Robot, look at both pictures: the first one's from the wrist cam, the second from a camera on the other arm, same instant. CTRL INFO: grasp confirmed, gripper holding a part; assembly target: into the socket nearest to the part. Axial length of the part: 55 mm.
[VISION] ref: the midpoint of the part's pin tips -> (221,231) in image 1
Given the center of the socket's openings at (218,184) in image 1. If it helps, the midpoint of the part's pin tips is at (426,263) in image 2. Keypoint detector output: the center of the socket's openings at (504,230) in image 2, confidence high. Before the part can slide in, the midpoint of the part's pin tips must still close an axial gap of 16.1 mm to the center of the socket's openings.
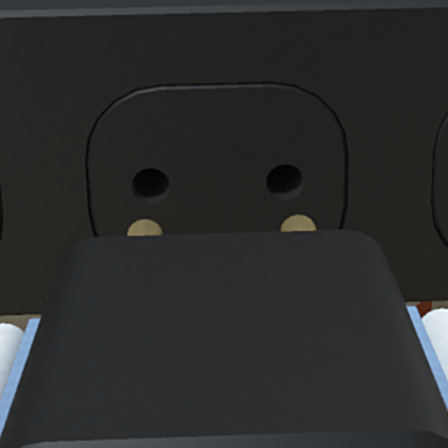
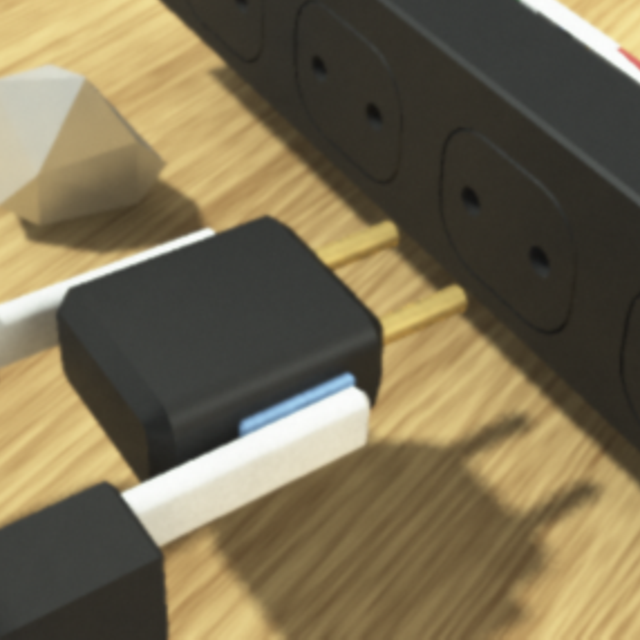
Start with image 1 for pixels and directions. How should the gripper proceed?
It's lined up and straight, so push it straight in.
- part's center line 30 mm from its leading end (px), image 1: (225,368)
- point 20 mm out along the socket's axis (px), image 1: (220,246)
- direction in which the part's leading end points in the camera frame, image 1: [-0.03, -0.27, 0.96]
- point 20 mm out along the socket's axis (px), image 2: (405,272)
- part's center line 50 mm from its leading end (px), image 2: (136,385)
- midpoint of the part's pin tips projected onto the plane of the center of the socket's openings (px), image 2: (505,230)
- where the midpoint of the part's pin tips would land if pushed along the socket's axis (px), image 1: (220,183)
